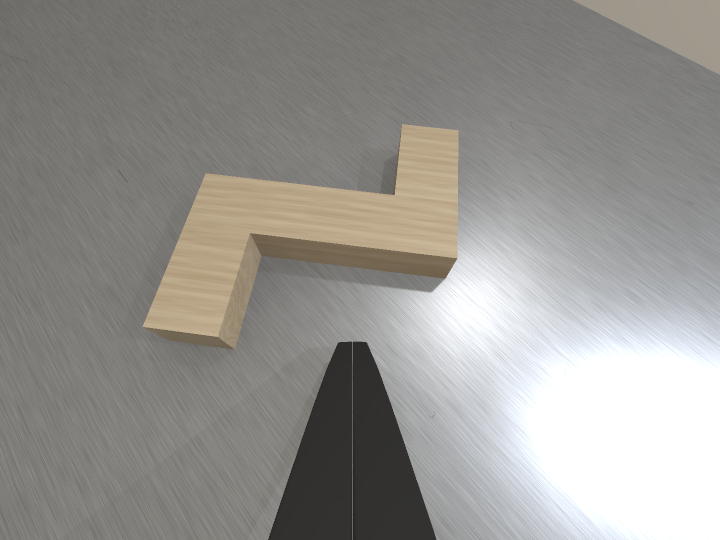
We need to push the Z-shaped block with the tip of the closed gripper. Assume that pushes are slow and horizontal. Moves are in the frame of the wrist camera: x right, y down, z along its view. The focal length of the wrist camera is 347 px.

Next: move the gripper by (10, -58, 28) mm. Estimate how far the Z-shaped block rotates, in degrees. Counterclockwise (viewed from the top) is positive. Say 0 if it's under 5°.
19

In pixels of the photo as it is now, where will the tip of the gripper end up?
(374, 217)

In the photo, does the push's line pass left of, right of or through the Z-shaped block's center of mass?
Right of it
